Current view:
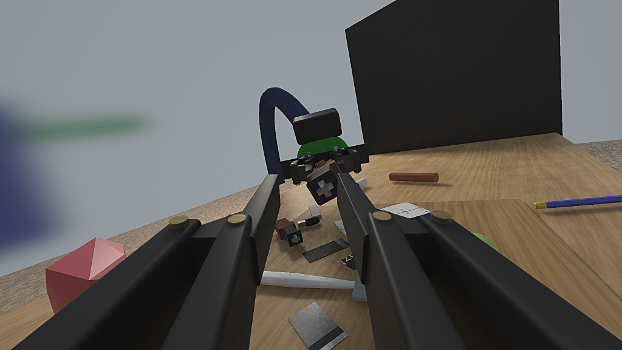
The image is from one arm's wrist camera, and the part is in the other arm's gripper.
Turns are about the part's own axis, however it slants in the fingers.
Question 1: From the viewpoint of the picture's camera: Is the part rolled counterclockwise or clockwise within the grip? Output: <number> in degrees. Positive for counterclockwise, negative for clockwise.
19
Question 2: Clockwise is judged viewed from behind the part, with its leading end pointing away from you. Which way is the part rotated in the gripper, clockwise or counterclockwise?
Clockwise
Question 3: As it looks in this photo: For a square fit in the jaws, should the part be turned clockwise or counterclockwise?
Clockwise
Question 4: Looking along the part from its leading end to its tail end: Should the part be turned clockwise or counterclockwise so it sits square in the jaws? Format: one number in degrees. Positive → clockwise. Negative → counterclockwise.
19
